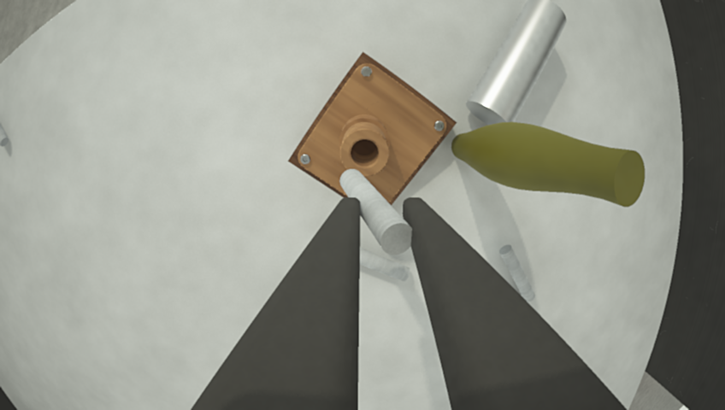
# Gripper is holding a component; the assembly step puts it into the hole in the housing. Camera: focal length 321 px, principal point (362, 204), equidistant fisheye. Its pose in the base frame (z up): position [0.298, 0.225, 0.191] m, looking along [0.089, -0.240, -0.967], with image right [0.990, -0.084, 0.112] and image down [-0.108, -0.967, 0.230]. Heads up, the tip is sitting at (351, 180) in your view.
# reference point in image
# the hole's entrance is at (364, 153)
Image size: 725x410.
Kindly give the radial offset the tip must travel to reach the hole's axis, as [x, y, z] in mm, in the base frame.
[6.2, 8.8, 2.1]
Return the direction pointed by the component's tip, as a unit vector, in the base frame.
[-0.14, 0.16, -0.98]
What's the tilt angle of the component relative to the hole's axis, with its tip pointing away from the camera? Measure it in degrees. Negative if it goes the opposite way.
1
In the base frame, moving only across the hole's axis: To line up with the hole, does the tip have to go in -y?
No
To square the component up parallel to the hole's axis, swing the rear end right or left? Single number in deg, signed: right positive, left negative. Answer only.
-15
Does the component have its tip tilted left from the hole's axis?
Yes
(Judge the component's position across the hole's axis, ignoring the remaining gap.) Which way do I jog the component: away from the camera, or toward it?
toward
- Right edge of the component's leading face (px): (362, 179)
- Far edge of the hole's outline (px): (363, 166)
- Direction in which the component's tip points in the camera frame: [-0.26, -0.37, 0.89]
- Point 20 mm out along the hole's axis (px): (364, 165)
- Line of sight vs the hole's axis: 13°
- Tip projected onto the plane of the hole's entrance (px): (352, 173)
